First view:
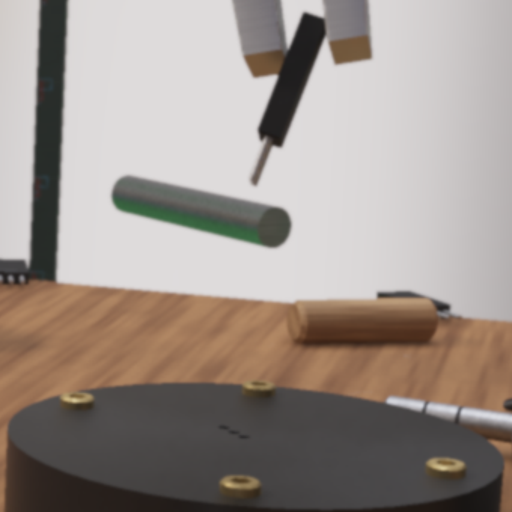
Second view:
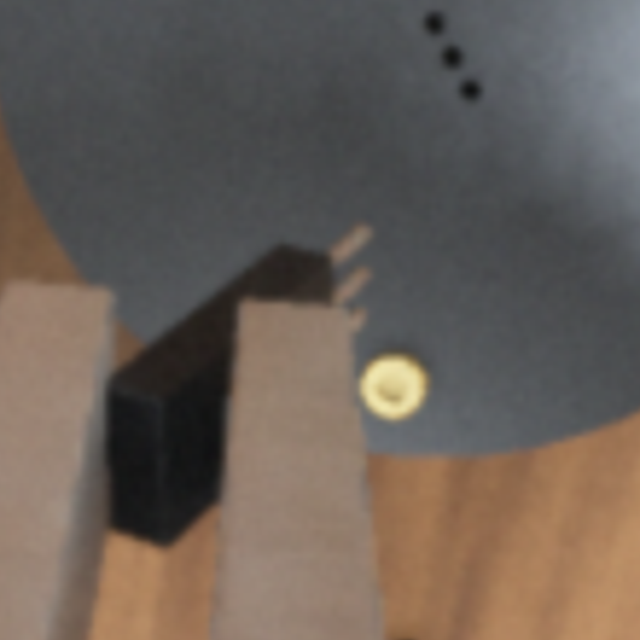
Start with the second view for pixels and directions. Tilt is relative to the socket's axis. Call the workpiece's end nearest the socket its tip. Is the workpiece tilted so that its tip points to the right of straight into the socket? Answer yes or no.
yes

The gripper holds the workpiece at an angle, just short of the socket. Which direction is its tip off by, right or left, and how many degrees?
Right, 18 degrees

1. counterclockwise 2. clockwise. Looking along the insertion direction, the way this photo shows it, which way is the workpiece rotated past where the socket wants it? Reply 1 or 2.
2

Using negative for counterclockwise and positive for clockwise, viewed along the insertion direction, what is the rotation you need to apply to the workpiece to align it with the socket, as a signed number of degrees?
-37°

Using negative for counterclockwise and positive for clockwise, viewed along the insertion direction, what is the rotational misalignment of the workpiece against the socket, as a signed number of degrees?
+37°

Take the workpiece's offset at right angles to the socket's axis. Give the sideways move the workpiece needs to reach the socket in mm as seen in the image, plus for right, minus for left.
+0.9 mm

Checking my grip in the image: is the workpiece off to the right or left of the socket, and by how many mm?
Left, 0.9 mm

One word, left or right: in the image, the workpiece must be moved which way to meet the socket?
right

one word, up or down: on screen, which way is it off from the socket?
down

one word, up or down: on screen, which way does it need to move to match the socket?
up

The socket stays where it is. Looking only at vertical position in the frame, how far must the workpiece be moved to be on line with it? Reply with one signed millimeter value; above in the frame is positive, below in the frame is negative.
+11.4 mm

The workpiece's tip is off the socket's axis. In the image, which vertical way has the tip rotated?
Up

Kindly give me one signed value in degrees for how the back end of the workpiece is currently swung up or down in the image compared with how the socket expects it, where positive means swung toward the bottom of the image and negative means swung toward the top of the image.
+13°
